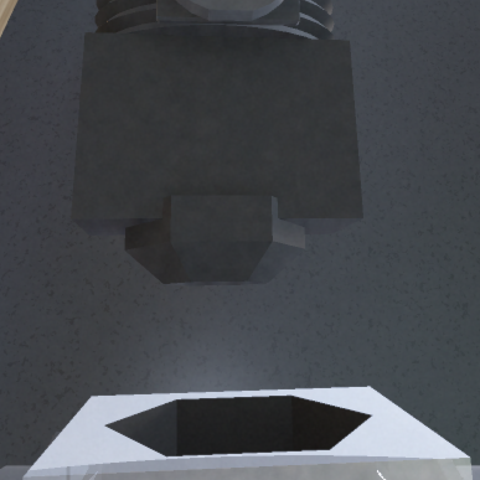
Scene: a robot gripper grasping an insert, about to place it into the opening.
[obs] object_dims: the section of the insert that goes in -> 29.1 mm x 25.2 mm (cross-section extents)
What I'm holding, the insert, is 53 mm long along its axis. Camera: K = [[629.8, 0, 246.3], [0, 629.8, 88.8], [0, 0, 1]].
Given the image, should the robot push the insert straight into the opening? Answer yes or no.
No. Swing the insert's back end 4° to the near side, pivoting on its tip. Turn it 2° clockwise, as seen from its back end. Move the insert 3 mm right and 17 mm to the near side. Then guide it straight in.
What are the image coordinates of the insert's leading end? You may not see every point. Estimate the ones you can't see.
(216, 283)
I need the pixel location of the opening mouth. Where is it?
(240, 420)
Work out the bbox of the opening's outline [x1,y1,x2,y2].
[110, 395, 368, 455]
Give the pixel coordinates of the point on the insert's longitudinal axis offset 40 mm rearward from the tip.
(216, 49)
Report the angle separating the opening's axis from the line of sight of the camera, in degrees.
78°
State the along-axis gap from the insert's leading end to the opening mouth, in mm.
16 mm
